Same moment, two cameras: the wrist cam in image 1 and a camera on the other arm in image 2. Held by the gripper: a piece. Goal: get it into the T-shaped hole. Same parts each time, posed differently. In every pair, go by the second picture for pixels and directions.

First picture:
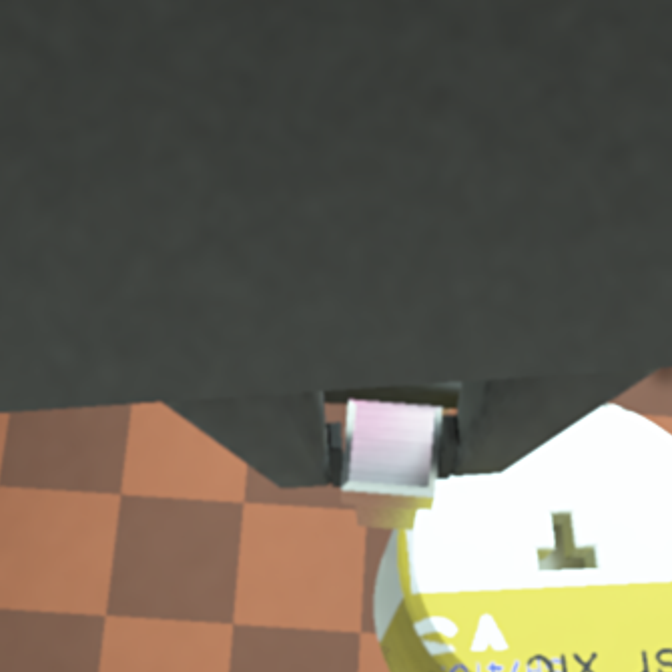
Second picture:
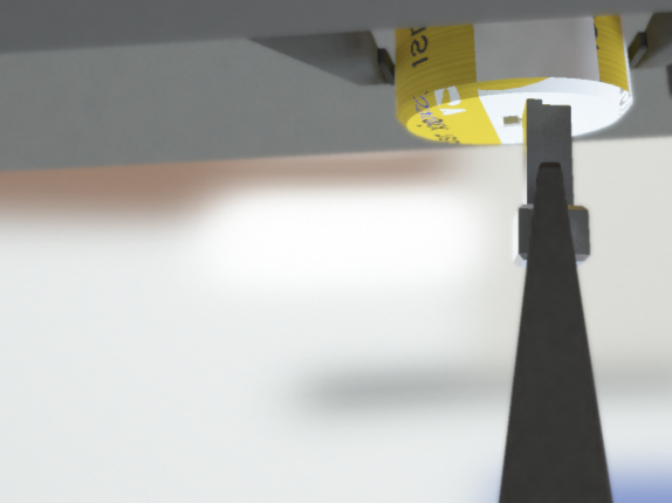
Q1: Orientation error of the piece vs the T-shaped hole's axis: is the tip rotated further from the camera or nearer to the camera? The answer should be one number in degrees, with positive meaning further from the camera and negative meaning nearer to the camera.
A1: 5

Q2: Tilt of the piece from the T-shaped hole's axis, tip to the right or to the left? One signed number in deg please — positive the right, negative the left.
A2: 4

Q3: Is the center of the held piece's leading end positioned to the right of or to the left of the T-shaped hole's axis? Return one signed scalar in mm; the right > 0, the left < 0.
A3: 5.4

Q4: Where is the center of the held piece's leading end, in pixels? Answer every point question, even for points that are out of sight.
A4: (547, 106)

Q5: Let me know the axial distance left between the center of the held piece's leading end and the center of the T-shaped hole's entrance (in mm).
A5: 4.3

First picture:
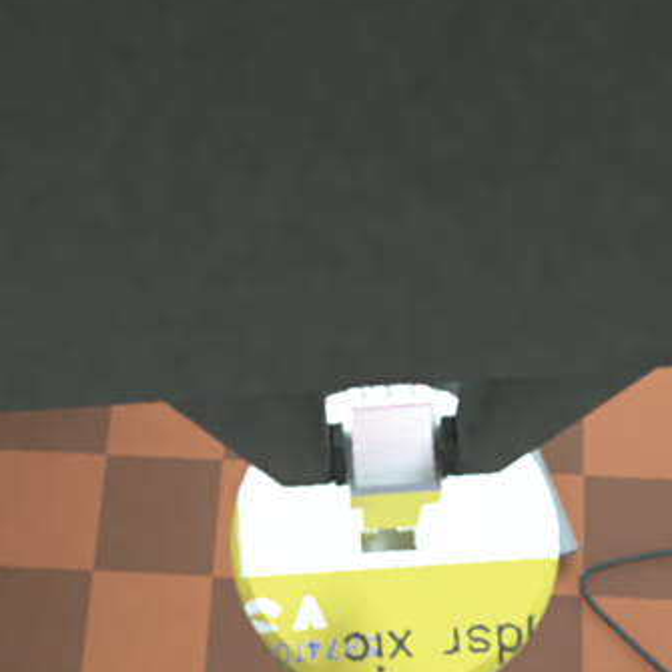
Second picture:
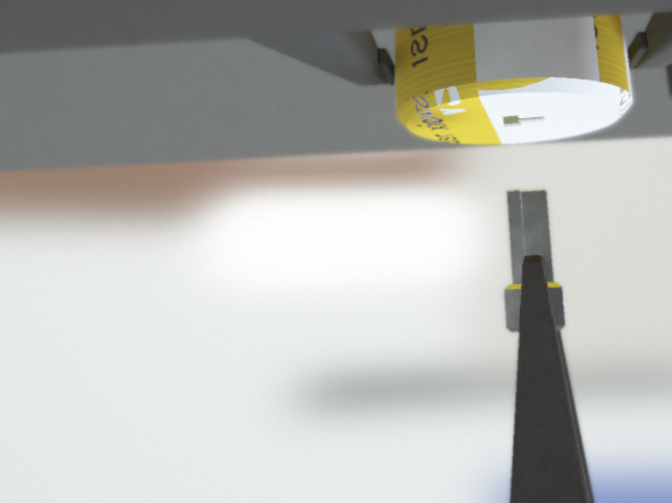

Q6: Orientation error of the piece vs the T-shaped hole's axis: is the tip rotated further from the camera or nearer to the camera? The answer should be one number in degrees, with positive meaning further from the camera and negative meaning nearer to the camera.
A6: 0

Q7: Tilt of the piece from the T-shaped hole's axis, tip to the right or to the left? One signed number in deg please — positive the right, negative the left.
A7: 0

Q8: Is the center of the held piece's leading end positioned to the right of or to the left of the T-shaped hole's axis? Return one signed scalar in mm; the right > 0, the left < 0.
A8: 0.0

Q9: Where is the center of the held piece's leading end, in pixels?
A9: (527, 191)

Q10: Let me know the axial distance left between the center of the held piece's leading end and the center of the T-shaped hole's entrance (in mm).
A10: 16.6
